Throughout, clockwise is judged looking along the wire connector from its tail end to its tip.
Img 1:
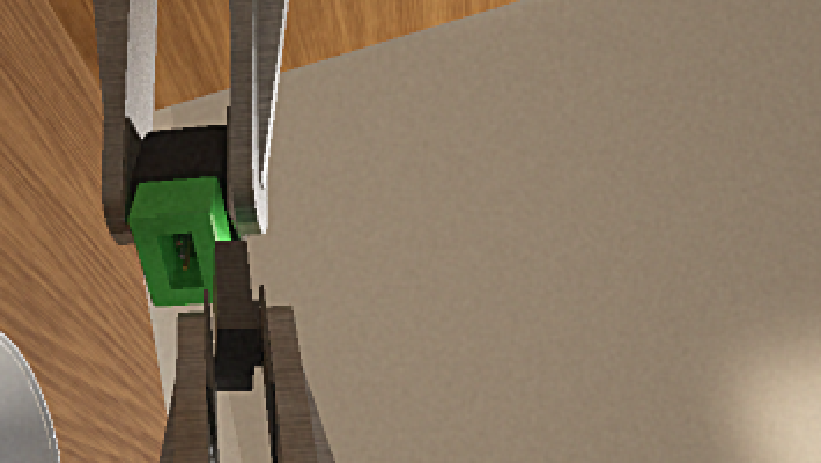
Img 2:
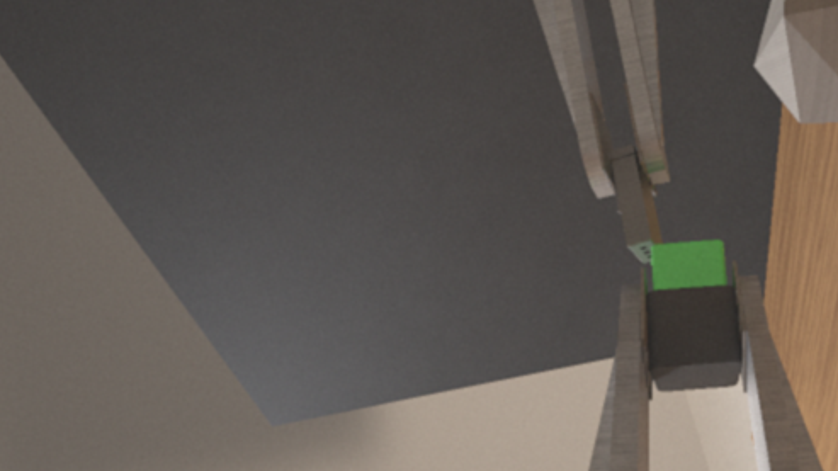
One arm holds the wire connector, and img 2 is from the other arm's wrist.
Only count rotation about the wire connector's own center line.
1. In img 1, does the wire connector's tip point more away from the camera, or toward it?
Away
